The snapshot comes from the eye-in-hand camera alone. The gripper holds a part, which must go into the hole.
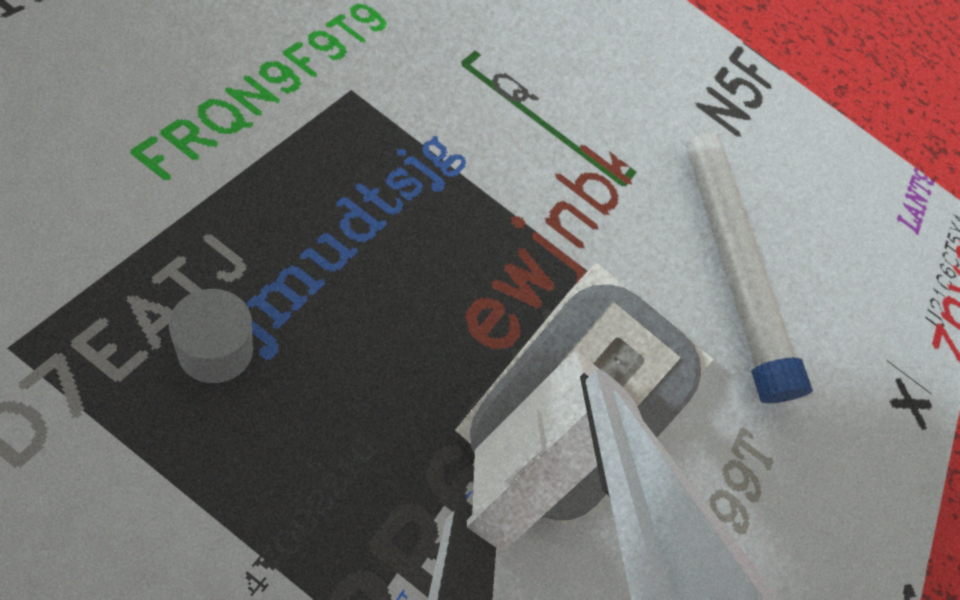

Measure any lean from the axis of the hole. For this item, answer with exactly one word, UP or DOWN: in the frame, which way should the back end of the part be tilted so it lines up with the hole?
UP

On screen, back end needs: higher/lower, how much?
Higher, 19°

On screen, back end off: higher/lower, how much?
Lower, 19°

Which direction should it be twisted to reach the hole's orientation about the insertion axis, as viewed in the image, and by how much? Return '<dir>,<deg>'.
counterclockwise,2

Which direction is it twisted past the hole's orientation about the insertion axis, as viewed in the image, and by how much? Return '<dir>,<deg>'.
clockwise,2

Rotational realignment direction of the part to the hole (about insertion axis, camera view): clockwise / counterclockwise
counterclockwise

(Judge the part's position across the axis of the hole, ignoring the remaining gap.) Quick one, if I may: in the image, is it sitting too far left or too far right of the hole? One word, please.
left

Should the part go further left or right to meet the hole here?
right

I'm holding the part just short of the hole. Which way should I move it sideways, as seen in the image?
Right.

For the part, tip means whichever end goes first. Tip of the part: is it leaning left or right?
Left.
